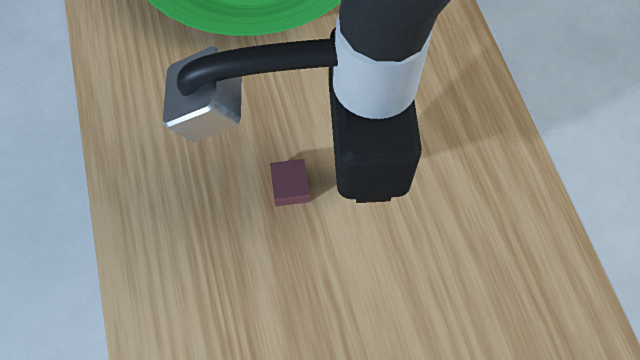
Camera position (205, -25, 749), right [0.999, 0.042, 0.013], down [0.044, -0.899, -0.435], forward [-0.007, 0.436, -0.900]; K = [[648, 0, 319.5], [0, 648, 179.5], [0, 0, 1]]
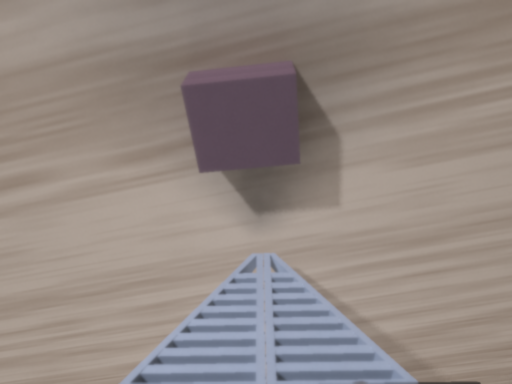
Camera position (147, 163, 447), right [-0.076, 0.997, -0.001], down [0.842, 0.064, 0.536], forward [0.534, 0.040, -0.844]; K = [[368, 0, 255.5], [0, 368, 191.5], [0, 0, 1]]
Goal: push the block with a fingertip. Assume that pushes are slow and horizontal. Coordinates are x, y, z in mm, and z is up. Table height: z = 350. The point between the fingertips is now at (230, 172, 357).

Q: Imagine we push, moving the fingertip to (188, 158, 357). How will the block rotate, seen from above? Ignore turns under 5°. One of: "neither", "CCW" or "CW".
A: CW
